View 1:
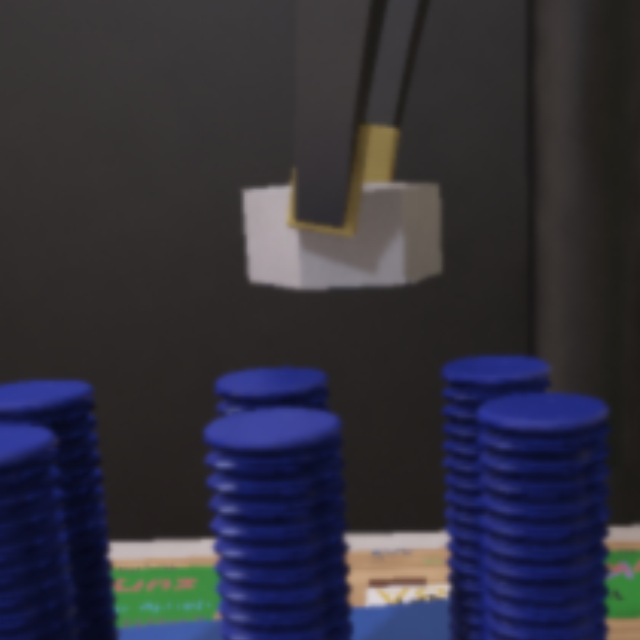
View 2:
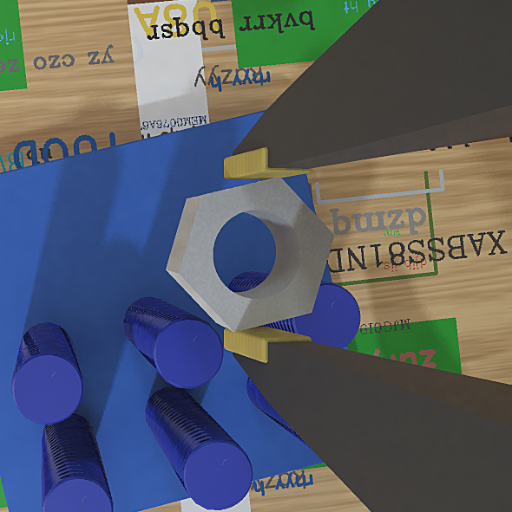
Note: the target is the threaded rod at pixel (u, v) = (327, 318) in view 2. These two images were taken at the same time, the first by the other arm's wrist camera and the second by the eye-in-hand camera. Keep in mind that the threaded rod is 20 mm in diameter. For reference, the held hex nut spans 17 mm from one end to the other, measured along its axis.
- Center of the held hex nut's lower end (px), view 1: (347, 277)
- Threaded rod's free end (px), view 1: (496, 365)
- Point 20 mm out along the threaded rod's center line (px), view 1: (494, 251)
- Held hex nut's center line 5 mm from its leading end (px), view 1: (345, 251)
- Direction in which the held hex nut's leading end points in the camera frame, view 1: [0.03, 0.97, 0.25]
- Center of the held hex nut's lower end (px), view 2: (236, 252)
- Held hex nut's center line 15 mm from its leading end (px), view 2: (254, 254)
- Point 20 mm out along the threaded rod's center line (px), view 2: (360, 326)
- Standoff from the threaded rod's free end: 14.1 mm
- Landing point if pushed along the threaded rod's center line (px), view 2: (222, 251)
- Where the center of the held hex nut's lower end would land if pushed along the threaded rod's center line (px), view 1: (350, 349)
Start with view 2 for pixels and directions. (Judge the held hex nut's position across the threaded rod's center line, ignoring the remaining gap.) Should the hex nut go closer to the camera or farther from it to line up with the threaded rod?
Farther
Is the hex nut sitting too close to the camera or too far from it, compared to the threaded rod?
Too close
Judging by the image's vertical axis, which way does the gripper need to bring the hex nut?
Down
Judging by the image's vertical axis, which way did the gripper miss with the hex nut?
Up
